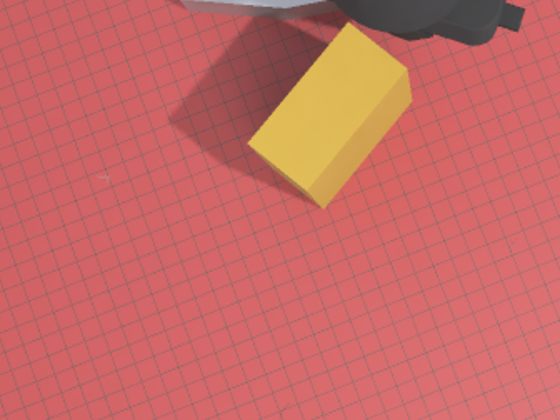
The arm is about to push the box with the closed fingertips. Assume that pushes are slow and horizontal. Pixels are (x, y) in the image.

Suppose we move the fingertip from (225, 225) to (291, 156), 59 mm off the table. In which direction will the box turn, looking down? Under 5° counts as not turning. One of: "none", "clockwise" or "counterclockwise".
none
